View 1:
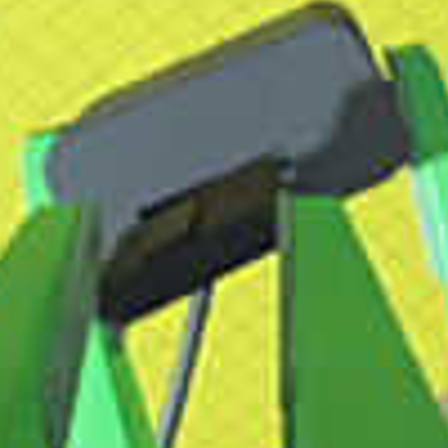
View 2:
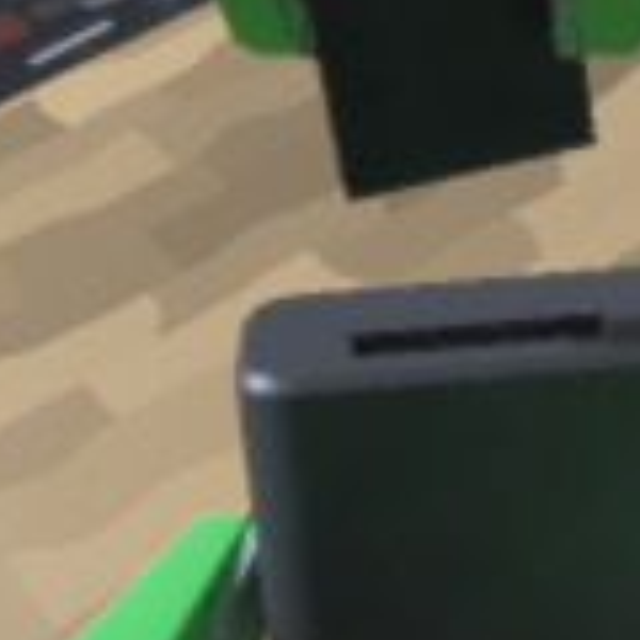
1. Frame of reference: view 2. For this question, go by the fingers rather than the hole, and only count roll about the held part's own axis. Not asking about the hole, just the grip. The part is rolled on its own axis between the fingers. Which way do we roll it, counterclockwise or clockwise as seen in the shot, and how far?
Clockwise, 29°

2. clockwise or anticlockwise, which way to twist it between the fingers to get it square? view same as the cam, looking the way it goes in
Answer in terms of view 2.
clockwise

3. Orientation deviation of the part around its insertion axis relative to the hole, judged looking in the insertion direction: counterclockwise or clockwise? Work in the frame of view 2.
counterclockwise

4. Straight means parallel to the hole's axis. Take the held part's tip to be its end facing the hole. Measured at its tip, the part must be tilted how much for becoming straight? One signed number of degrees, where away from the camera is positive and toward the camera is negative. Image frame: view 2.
-6°

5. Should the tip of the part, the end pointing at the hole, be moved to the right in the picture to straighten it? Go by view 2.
No

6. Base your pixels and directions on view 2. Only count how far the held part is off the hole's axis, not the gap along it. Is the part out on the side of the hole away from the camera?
Yes

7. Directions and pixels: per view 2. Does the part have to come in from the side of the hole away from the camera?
Yes
